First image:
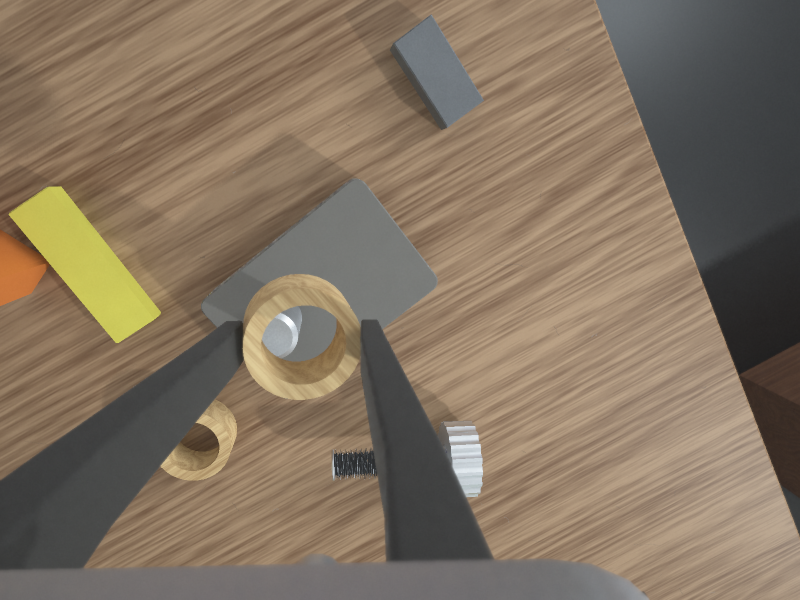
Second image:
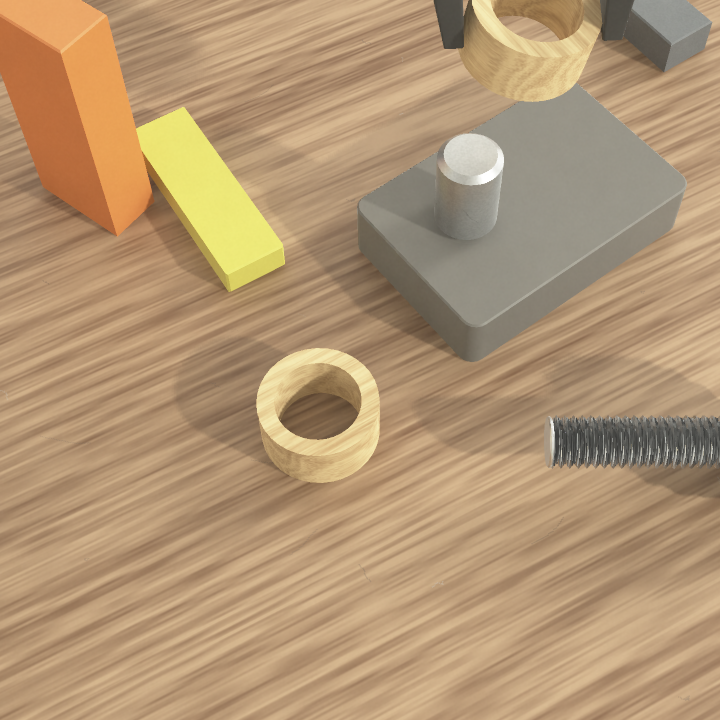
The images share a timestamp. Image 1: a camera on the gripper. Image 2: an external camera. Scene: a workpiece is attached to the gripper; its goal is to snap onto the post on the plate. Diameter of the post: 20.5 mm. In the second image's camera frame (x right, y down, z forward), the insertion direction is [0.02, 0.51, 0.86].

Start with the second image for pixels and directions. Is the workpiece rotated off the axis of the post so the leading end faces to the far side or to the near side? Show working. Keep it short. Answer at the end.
If it were straight, the workpiece would be seen about 45° from end-on
It's seen about 44° from end-on
Its back end leans 45 - 44 = 1° to the near side, so its leading end points to the far side
Final answer: far side

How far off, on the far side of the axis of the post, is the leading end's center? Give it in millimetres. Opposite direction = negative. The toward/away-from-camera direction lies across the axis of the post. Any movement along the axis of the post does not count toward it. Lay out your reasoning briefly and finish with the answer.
The second image: leading end at (520, 50), post at (470, 154)
The first image: leading end at (298, 326), post at (272, 337)
Let g be the gap along the axis, d the offset away from the second image's camera, and s the offset to the right in the second image
s ≈ 11.3 mm
In the second image it looks 30.6 mm out along the axis: 0.64 g + 0.76 d - 0.02 s = 30.6
In the first image it looks -6.7 mm out along the axis: 0.32 g - 0.92 d - 0.24 s = -6.7
Solving: g = 30.4 mm, d = 14.9 mm
Final answer: 14.9
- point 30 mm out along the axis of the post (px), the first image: (262, 363)
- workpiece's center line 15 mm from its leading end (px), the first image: (303, 341)
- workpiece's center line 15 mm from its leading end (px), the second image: (533, 14)
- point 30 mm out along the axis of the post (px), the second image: (476, 85)
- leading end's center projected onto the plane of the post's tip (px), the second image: (511, 121)
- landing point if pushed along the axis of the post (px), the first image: (303, 304)
